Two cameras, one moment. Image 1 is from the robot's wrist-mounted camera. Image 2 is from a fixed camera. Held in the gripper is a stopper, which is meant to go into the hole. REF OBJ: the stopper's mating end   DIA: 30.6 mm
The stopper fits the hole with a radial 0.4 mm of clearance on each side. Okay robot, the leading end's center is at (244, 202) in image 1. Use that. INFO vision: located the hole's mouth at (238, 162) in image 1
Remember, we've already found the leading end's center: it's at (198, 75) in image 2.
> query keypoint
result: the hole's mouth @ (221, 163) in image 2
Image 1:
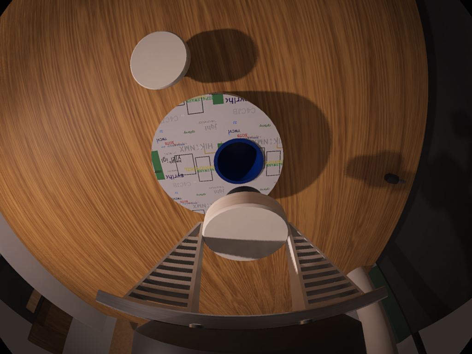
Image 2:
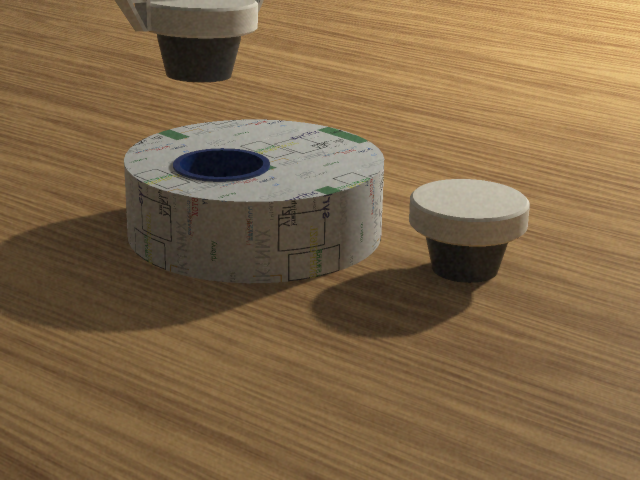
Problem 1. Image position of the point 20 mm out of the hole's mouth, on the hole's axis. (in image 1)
(240, 176)
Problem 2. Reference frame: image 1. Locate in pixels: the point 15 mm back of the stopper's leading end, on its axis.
(245, 220)
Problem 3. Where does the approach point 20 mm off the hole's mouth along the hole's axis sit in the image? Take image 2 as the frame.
(220, 111)
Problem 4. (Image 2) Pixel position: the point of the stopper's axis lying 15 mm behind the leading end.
(199, 35)
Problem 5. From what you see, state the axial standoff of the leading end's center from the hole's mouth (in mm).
31.4
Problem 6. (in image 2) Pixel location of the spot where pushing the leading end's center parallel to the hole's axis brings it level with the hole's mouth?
(200, 156)
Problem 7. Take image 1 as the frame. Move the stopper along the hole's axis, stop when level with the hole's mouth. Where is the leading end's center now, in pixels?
(240, 176)
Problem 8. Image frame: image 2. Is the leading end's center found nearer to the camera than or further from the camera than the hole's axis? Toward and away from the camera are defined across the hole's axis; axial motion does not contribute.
Further
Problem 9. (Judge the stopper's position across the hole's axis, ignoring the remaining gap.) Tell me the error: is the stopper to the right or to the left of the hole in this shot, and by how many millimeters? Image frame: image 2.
To the left, 7.8 millimeters
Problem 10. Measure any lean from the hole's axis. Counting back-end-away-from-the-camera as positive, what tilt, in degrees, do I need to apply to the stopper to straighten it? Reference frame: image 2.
-2 degrees
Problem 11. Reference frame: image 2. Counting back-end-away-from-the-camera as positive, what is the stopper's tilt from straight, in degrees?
2 degrees
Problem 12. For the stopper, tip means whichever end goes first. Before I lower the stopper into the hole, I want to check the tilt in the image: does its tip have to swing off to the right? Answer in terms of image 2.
Yes
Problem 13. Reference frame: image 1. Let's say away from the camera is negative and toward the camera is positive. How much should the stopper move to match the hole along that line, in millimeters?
+11.8 mm
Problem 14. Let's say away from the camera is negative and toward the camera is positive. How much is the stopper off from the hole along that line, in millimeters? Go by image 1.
-11.8 mm
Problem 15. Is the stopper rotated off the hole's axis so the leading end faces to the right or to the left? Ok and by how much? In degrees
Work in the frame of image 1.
3° right
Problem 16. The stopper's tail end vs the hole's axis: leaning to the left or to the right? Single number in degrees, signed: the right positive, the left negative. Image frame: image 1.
-3
